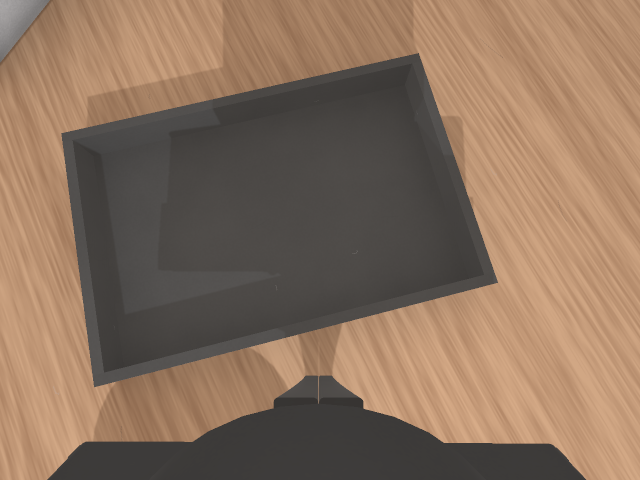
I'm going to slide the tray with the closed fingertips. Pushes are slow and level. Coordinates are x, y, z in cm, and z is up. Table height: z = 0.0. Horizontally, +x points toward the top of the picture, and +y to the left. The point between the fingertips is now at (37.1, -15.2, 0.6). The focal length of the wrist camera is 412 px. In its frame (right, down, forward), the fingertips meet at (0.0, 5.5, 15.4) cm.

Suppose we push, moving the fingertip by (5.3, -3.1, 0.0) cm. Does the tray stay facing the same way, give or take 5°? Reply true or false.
false

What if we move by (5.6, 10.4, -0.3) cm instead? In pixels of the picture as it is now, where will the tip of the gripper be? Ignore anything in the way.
(64, 241)
